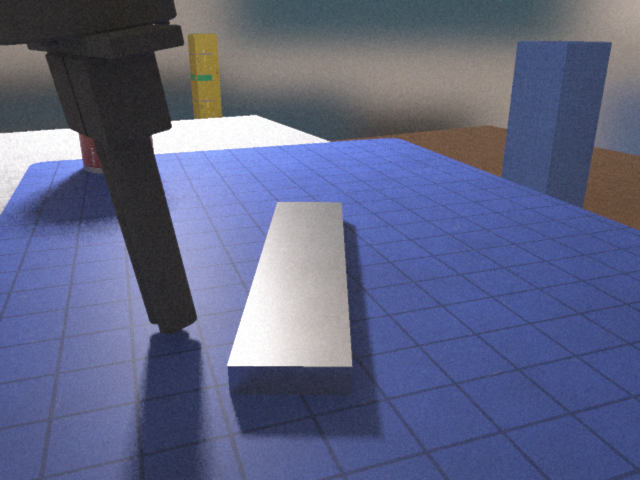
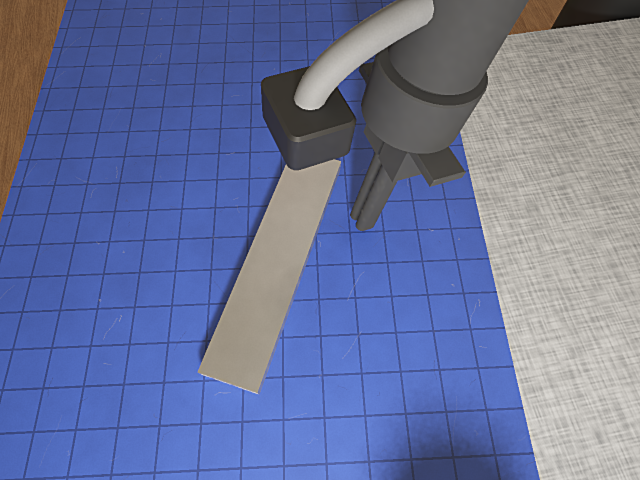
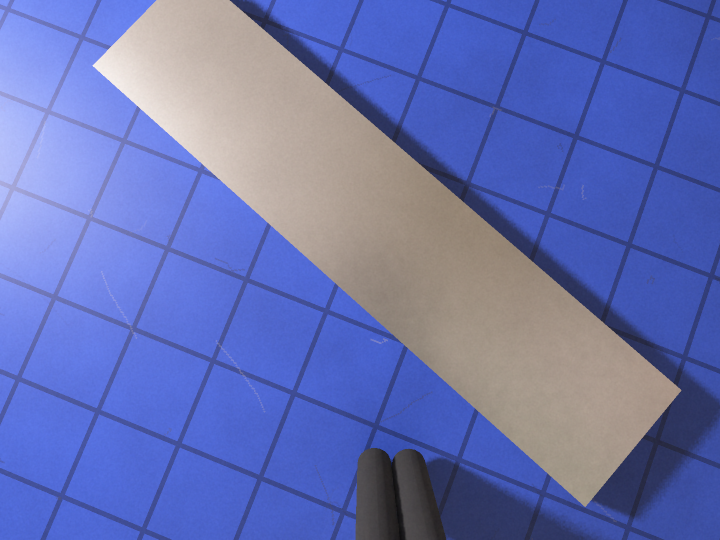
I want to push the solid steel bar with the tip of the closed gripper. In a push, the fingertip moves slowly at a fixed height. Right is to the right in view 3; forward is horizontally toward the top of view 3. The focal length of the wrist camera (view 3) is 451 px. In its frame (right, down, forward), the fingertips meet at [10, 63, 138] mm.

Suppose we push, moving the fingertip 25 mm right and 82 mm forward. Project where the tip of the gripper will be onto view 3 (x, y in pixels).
[468, 209]

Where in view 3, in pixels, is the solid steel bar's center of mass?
[376, 226]

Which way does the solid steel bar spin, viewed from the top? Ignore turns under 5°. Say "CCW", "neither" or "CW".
CCW

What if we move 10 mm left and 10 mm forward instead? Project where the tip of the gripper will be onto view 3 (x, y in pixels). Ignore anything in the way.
[356, 442]
